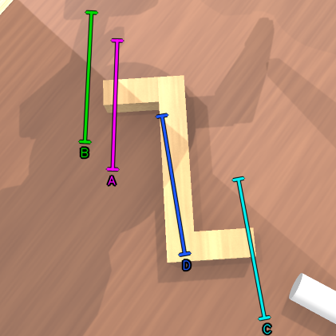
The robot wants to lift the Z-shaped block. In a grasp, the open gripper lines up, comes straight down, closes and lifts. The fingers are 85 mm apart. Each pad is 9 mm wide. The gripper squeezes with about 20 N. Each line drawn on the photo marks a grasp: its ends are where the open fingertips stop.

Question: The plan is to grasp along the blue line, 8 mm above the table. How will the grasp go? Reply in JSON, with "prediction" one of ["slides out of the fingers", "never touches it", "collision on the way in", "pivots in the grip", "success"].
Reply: {"prediction": "collision on the way in"}
